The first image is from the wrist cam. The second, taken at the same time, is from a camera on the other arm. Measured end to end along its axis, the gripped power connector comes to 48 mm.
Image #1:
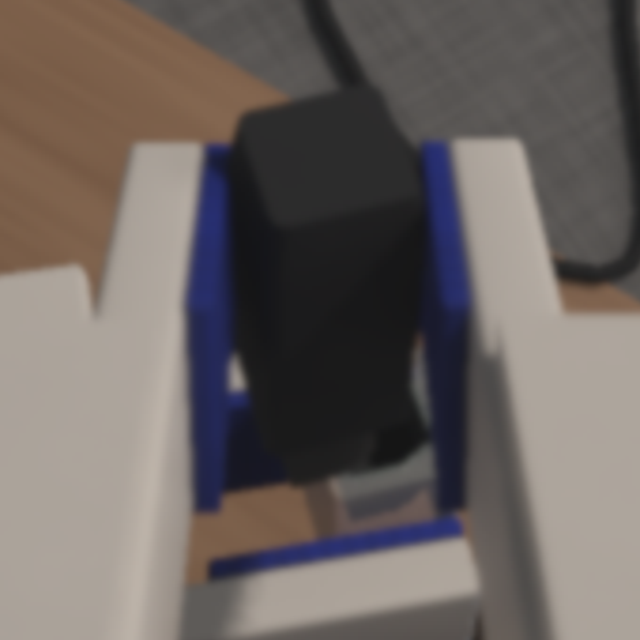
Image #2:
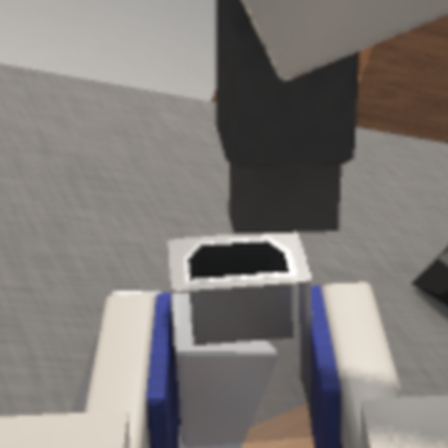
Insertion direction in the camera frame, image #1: [0.01, 0.72, 0.69]
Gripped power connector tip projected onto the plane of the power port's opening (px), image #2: [282, 286]
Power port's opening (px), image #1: [377, 416]
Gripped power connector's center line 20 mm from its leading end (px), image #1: [321, 326]
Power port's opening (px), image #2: [237, 259]

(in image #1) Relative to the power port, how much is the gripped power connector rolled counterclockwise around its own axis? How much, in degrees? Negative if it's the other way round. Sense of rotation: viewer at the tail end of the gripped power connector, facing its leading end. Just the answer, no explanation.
2
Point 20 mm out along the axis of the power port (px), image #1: [379, 314]
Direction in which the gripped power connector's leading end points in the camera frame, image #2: [-0.01, 0.93, 0.37]
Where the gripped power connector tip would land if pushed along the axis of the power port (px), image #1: [318, 472]

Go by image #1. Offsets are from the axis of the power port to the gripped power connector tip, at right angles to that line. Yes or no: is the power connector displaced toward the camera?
Yes

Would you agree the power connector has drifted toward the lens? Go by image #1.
Yes
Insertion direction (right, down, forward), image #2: [0.04, 0.92, 0.39]
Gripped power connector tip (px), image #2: [280, 217]
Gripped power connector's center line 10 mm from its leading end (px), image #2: [282, 142]
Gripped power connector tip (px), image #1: [317, 426]
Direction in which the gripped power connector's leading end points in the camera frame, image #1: [-0.02, 0.69, 0.72]

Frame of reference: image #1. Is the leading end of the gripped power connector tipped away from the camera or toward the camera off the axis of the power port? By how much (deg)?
3 deg away

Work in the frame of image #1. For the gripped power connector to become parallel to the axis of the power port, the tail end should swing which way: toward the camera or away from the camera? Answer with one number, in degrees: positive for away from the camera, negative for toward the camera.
3
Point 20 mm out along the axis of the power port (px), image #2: [230, 118]

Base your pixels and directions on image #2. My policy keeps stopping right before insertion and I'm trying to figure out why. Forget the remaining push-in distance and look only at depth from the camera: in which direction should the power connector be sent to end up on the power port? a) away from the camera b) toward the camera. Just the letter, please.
a

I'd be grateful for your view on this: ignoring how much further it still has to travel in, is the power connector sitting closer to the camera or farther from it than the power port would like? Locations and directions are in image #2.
closer
